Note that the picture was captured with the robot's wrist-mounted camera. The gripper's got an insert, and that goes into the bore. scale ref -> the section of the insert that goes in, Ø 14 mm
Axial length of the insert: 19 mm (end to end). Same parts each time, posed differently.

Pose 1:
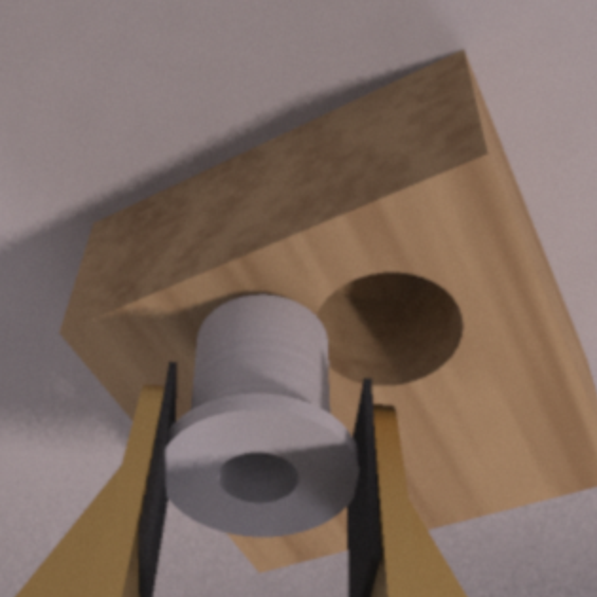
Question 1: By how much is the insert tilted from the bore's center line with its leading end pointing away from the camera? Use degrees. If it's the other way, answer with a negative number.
-2
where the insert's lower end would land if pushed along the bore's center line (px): (262,340)
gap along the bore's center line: 1 mm

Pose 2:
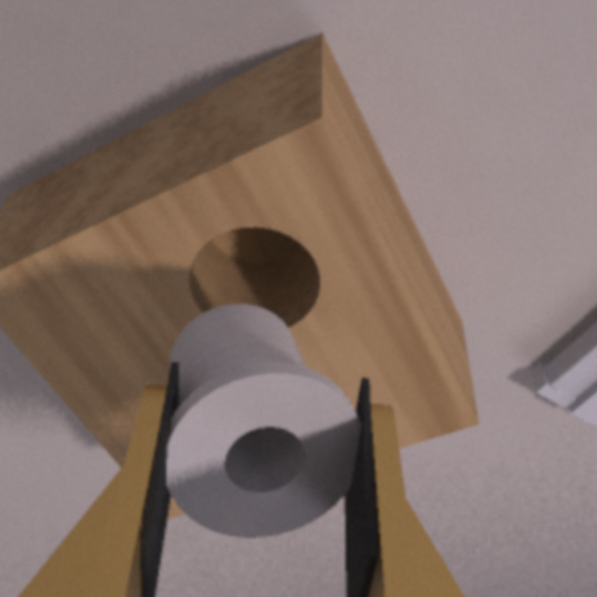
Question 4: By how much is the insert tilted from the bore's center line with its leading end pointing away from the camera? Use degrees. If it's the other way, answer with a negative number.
+11
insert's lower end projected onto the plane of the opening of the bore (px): (240,291)
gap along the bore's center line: 13 mm

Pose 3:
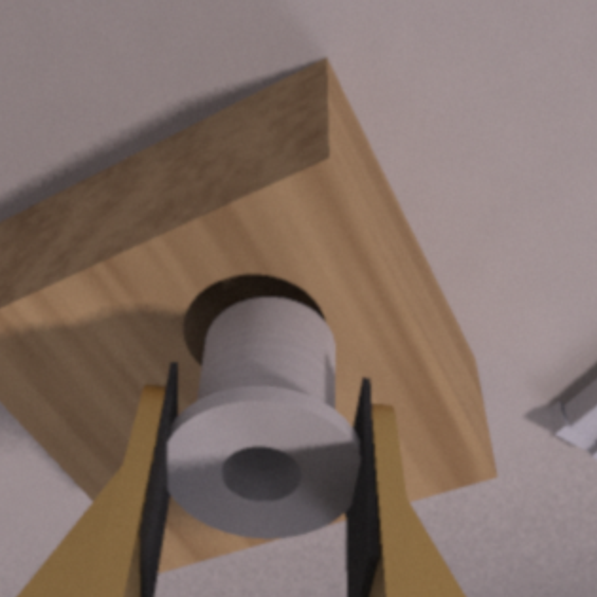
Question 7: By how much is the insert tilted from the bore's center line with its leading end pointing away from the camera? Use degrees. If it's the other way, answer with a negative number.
+1
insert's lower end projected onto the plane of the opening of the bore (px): (270,343)
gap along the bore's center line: 1 mm

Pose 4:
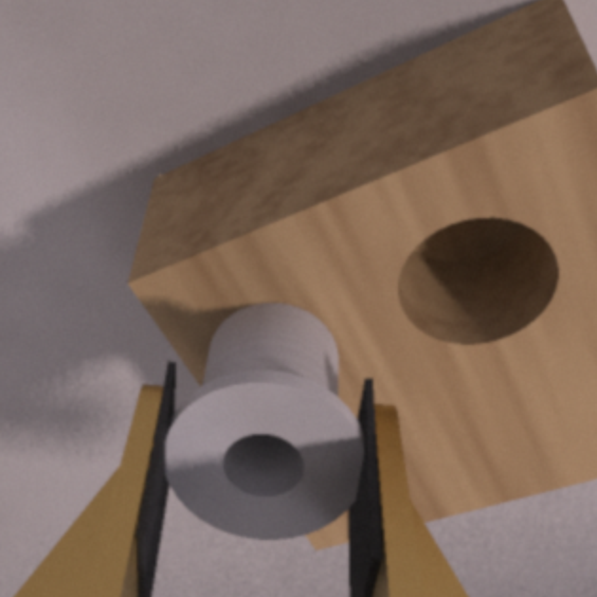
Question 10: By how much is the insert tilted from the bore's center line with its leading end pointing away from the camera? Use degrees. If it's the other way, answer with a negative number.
+7
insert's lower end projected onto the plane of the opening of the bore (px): (273,353)
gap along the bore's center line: 1 mm

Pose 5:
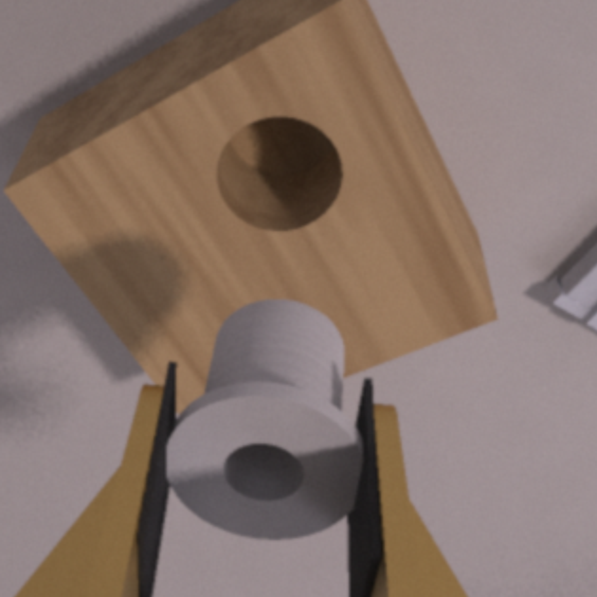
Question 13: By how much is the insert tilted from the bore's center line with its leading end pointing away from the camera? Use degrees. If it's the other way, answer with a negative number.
0
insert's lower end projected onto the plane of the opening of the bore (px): (286,227)
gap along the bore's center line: 26 mm

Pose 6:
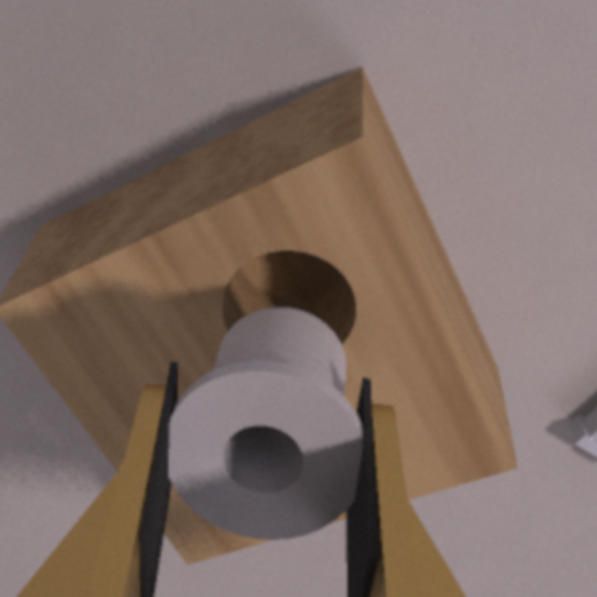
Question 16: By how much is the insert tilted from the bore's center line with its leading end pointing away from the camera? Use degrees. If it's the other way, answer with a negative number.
+6
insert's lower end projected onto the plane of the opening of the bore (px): (286,322)
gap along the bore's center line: 9 mm

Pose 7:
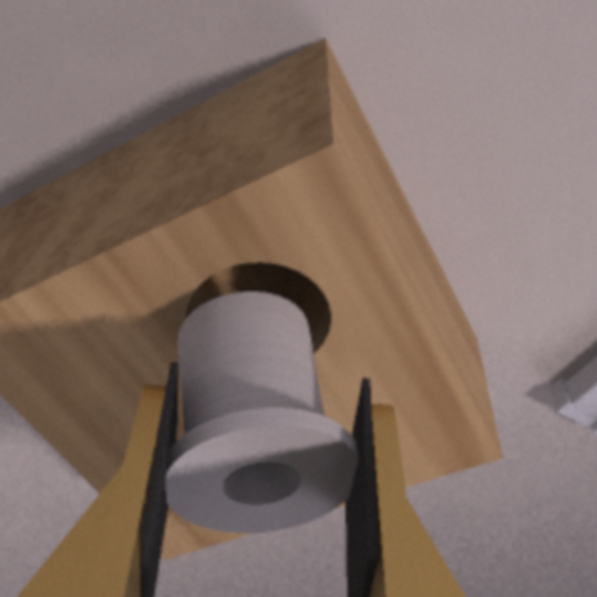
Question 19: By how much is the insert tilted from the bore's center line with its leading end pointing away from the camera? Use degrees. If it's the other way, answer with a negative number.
-8
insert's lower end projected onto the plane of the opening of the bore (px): (243,328)
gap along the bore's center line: 1 mm

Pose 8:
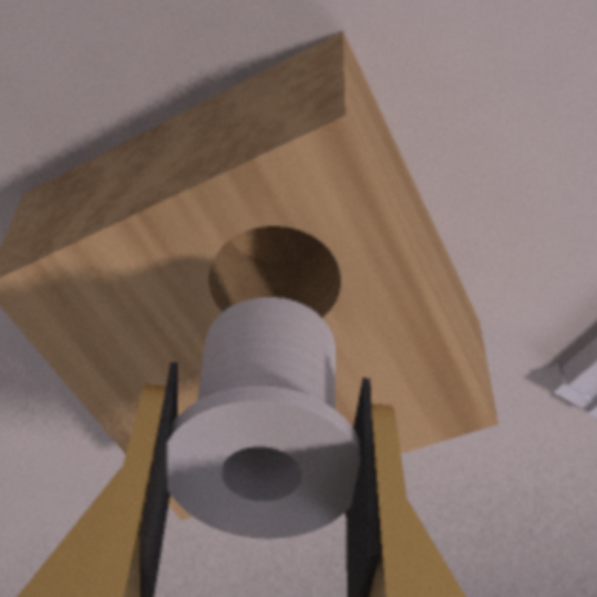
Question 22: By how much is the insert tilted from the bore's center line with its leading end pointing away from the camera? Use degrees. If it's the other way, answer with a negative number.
0
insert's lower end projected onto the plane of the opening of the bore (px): (274,282)
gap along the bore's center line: 12 mm
